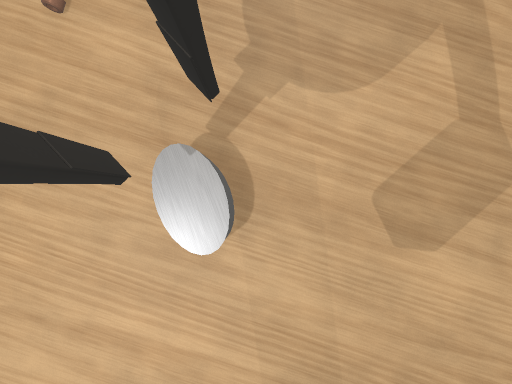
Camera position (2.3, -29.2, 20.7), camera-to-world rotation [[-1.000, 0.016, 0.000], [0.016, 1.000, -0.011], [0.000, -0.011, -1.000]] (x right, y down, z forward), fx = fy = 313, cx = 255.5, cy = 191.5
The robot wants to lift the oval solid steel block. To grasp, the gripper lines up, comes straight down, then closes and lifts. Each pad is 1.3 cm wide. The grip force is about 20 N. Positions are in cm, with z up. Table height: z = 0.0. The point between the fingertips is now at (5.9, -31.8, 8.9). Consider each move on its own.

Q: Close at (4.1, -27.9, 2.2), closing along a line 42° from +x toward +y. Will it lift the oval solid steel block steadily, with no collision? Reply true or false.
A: false

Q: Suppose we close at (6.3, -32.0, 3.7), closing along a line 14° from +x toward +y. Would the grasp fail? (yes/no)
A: yes

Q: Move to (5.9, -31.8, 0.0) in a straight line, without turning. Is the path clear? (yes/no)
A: no

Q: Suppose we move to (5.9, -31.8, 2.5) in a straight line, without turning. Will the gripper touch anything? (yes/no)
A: yes

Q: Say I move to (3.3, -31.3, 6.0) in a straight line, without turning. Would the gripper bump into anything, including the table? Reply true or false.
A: false

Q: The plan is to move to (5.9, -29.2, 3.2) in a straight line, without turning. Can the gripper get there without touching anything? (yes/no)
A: no
